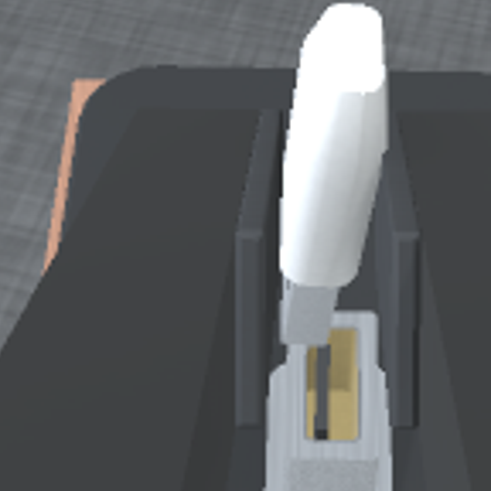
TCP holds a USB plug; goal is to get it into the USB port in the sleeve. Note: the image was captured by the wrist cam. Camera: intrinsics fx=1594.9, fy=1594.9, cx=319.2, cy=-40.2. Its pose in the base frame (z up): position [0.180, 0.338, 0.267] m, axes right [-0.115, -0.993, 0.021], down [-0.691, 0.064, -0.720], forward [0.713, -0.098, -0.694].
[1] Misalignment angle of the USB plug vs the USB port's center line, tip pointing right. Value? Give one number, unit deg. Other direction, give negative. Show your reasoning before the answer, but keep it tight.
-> Tip at x=304, y=293
30 mm back along its center line: x=342, y=102
If it were straight, that would be at x=309, y=95
The difference has a component of 32.9 px right
At about 11.52 px/mm, that's 32.9 / 11.52 = 2.9 mm
Its top leans asin(2.9 / 30) = 6° that way, so its tip points left
Final answer: -6
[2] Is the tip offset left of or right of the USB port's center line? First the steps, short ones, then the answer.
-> Tip at x=304, y=293, USB port at x=332, y=382
Gap along the axis ≈ 5.9 mm
Pushed straight in, it lands at x=303, y=326
Its miss has a component of 30.6 px left
Scale that way ≈ 9.9 px/mm
Offset = 30.6 / 9.9 = 3.1 mm
Final answer: Left
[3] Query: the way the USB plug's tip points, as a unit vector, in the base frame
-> [0.03, 0.09, -1.00]
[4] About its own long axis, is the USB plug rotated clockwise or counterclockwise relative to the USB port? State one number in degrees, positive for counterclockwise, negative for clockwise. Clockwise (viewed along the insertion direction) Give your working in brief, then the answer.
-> Across its tip, its midline runs from x=282, y=291 to x=326, y=295
Matched to the USB port, that would run from x=282, y=291 to x=326, y=295
So it's rolled about 0°
Final answer: 0
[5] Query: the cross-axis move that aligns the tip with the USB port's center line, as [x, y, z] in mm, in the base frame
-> [-6.8, -2.1, 0.0]
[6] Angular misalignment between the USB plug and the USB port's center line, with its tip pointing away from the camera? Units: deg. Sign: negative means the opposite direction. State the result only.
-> 1
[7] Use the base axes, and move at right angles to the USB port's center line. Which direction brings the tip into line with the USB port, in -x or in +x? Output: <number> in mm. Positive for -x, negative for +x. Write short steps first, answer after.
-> Move right ≈ 3.1 mm, along [-0.15, -0.99, 0.00]
Move away from the camera ≈ -6.4 mm, along [0.99, -0.15, 0.00]
x: 3.1 × -0.15 + -6.4 × 0.99 = -6.8 mm
Final answer: 6.8
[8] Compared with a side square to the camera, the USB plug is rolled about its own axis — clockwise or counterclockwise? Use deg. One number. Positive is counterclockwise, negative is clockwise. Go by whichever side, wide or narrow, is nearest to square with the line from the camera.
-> 8
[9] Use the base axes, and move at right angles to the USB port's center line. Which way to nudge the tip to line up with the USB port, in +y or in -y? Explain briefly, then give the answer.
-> Move right ≈ 3.1 mm, along [-0.15, -0.99, 0.00]
Move away from the camera ≈ -6.4 mm, along [0.99, -0.15, 0.00]
y: 3.1 × -0.99 + -6.4 × -0.15 = -2.1 mm
Final answer: -y
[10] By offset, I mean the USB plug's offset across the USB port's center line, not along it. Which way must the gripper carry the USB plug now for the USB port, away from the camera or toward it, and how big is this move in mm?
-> Toward the camera, 6.4 mm.
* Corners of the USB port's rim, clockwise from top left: x=308, y=328, x=356, y=329, x=357, y=440, x=306, y=439
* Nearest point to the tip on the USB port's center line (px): x=333, y=350
